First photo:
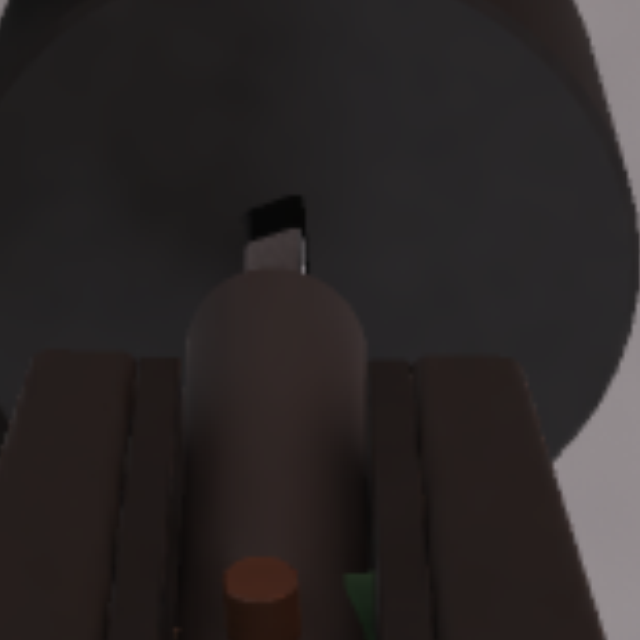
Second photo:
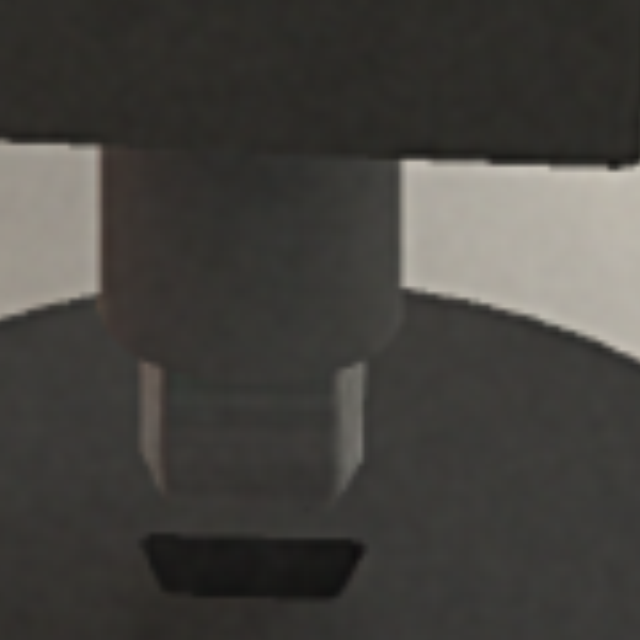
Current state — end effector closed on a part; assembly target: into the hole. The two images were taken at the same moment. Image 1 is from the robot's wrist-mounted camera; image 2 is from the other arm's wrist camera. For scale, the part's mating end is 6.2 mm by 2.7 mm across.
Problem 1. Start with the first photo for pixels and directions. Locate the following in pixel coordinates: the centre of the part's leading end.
[276, 287]
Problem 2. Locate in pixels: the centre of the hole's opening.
[276, 257]
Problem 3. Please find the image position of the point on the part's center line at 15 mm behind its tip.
[274, 474]
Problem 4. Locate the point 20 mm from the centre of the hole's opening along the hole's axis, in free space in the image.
[273, 506]
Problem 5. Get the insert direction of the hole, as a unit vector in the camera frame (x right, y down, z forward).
[0.12, -0.33, 0.94]
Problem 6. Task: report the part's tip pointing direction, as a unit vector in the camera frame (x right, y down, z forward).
[0.12, -0.33, 0.94]
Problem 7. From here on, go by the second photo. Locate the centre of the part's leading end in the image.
[250, 482]
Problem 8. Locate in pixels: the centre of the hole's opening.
[251, 566]
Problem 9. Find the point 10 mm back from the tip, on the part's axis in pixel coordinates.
[250, 166]
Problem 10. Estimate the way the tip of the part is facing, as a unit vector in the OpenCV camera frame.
[0.03, 0.92, 0.39]
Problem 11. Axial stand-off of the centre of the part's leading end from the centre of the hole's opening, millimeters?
2.8 mm
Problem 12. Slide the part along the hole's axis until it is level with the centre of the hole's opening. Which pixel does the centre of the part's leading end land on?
[251, 566]
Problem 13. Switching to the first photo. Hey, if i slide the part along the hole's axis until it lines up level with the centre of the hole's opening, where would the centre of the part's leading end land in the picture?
[276, 257]
